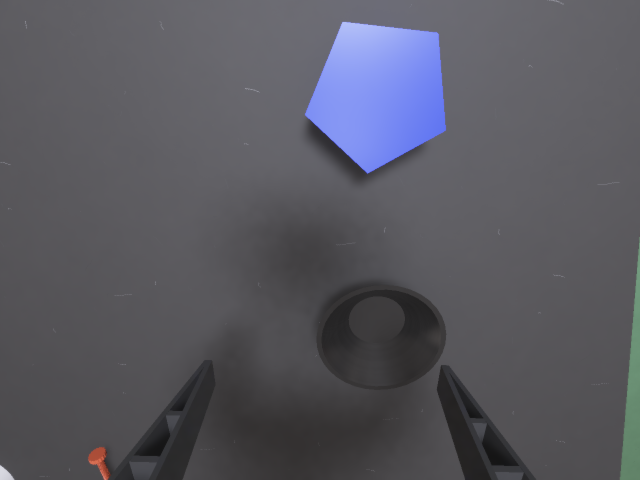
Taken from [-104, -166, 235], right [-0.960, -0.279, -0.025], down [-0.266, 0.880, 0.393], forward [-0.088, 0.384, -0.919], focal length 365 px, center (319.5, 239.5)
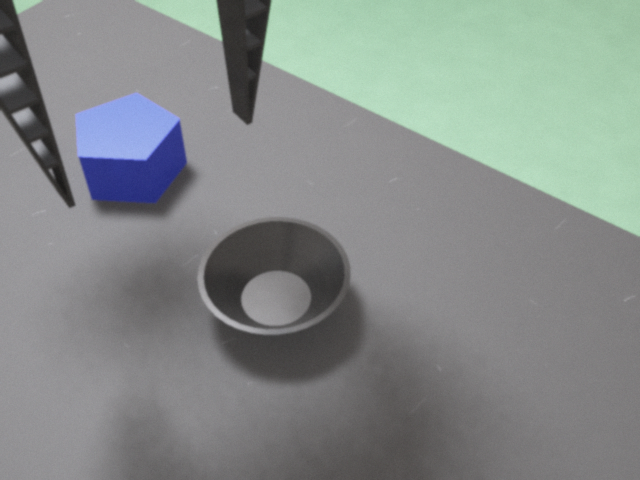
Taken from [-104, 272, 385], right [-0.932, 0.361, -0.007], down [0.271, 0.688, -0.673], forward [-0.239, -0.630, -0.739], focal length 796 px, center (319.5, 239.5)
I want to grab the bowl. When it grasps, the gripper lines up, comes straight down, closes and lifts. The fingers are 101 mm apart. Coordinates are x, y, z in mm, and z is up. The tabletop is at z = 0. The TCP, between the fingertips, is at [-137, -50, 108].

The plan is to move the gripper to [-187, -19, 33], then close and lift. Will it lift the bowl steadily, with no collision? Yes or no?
No

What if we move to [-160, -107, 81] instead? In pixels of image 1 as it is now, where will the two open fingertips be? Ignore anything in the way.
[299, 251] and [518, 255]

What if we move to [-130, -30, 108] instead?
[193, 401] and [408, 406]

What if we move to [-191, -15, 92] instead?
[309, 422] and [498, 427]

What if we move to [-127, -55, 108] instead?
[194, 358] and [423, 363]

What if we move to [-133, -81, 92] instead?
[226, 295] and [447, 299]

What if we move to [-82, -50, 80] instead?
[125, 307] and [323, 310]

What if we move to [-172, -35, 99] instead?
[284, 398] and [489, 403]
